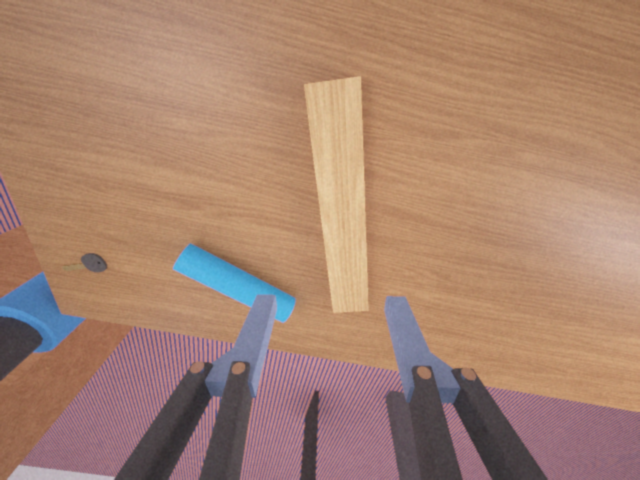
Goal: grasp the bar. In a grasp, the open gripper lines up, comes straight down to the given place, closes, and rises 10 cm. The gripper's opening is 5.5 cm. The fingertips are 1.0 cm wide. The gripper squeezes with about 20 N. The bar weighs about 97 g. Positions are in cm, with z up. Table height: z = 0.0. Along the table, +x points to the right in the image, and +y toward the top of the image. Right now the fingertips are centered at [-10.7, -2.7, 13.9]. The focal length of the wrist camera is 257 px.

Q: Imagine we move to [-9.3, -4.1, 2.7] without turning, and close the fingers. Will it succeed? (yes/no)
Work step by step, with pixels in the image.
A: Open fingertips: [315, 225] and [376, 225]
Their height above the table: 2.7 cm
Way in: clear.
Between the pads: nothing. They close 1.0 cm short of it.
Answer: no
